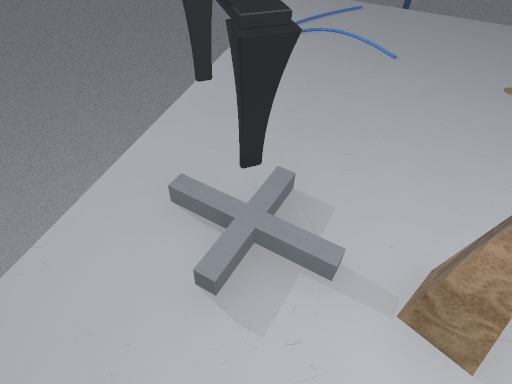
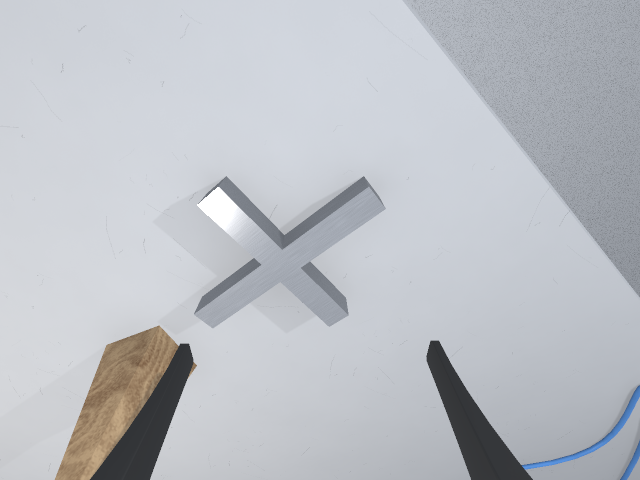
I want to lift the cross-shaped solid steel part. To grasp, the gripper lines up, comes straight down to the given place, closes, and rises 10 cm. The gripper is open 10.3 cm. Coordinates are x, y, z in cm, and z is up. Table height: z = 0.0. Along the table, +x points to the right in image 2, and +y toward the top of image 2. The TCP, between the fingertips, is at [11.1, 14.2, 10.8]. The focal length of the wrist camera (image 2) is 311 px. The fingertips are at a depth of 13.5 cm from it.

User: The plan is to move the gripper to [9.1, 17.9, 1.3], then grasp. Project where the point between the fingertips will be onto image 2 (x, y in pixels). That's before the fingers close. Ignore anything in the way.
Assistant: [280, 193]

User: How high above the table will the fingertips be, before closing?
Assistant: 1.3 cm

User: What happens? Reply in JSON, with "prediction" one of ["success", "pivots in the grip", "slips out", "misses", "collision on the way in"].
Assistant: {"prediction": "collision on the way in"}
